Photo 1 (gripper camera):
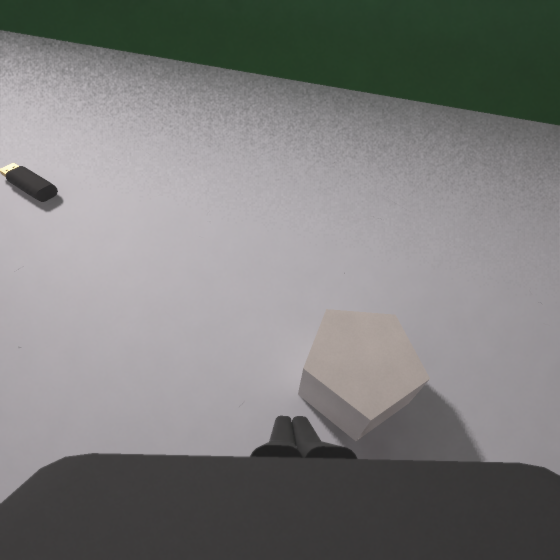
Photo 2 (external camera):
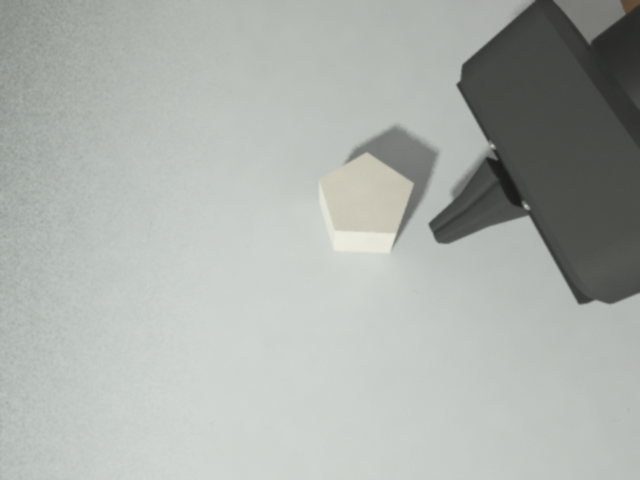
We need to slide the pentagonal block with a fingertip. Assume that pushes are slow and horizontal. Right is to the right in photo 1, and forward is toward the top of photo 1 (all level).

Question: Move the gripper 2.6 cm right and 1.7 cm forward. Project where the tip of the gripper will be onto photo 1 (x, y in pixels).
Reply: [349, 392]

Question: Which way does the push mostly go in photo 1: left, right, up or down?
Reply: right

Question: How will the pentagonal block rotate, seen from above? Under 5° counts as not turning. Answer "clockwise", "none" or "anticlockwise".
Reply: anticlockwise

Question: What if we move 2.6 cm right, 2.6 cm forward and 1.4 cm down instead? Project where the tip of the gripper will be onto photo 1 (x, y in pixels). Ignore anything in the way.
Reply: [342, 384]

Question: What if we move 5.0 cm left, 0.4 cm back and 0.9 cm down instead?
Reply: [168, 448]

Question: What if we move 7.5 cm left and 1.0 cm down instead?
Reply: [109, 437]
